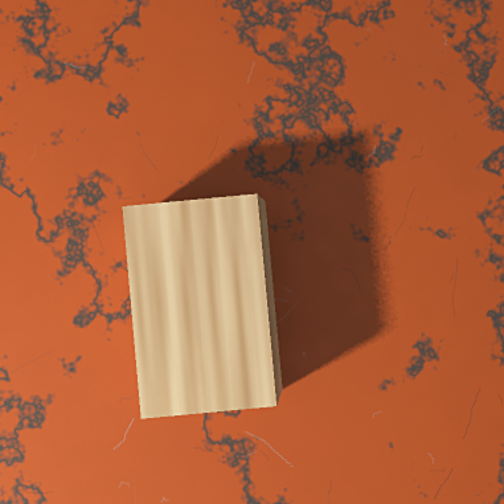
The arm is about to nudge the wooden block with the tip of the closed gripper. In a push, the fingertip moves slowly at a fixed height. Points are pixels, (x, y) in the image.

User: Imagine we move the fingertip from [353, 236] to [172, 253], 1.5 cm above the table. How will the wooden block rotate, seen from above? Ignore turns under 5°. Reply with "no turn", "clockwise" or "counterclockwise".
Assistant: counterclockwise
